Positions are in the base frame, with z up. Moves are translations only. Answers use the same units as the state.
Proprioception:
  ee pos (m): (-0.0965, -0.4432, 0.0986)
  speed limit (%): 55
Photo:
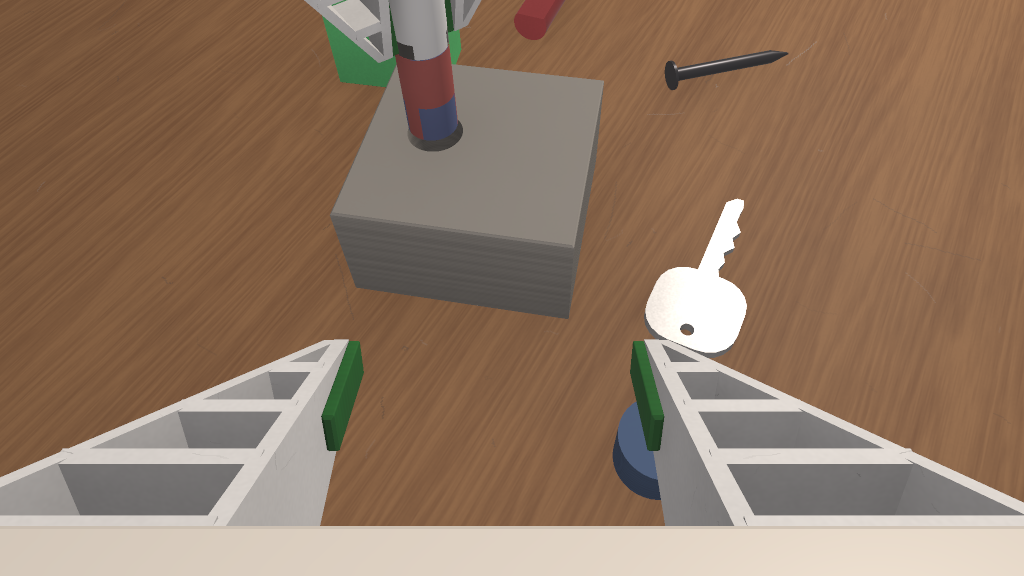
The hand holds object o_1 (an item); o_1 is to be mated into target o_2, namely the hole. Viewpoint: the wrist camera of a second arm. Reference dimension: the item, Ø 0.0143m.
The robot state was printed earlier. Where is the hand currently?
(-0.0965, -0.4432, 0.0986)
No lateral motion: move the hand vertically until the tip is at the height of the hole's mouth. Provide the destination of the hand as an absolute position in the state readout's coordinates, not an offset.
(-0.0965, -0.4432, 0.0961)
